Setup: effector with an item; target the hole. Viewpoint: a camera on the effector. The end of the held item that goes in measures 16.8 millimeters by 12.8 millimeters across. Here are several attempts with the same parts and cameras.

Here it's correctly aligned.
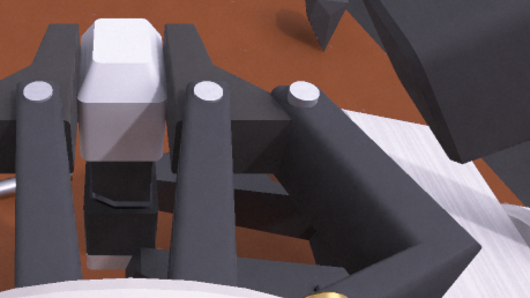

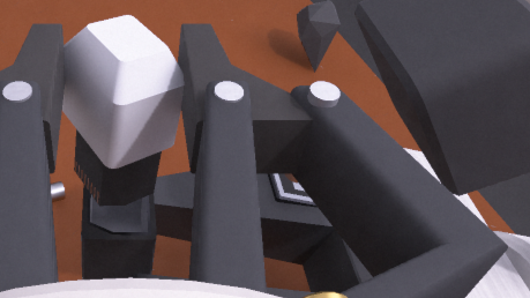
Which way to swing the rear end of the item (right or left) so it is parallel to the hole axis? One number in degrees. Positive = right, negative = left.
-3
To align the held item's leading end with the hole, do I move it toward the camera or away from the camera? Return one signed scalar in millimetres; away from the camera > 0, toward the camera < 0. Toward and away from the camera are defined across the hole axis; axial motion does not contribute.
-1.7

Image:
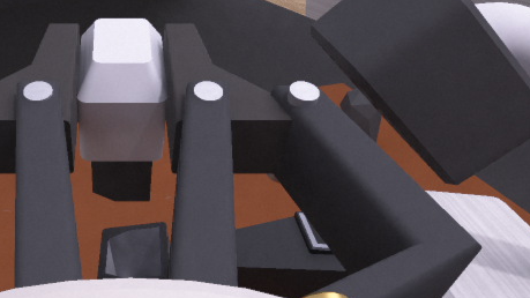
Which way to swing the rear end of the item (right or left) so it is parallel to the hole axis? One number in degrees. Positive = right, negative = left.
-7
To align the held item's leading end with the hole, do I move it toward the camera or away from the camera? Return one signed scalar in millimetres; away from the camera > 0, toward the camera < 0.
-3.6

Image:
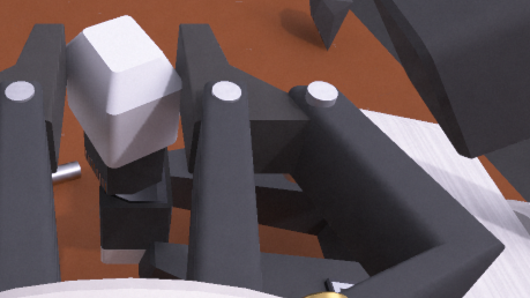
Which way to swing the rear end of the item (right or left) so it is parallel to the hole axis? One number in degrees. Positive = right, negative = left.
0
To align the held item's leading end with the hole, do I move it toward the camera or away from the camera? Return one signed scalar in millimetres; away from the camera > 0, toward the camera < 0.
0.3

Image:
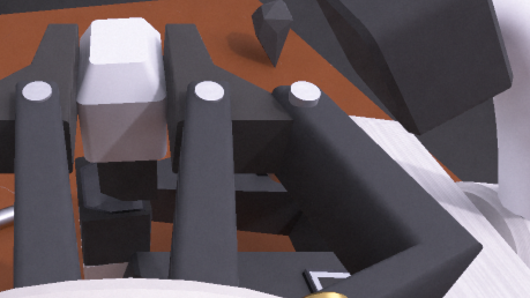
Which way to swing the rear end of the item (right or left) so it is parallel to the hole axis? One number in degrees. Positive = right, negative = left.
3
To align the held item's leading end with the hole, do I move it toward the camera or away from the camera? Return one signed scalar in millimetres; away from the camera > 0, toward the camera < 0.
2.2

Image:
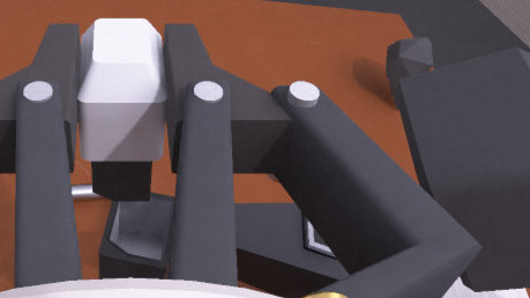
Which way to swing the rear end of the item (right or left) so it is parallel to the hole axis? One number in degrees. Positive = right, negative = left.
1
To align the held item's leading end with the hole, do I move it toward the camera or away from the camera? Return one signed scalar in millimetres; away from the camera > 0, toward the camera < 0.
-2.5

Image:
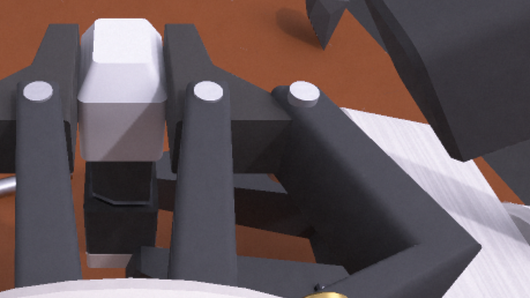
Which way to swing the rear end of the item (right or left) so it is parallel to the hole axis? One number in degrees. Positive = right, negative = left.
0
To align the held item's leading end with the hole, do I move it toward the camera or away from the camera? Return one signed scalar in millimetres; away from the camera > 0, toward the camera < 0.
0.0

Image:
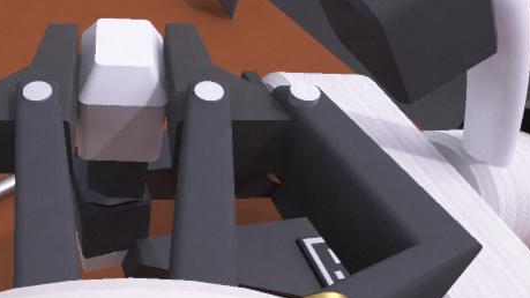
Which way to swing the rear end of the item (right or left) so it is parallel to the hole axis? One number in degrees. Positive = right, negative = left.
-2
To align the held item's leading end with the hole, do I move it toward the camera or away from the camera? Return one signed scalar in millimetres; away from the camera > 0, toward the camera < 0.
-0.7
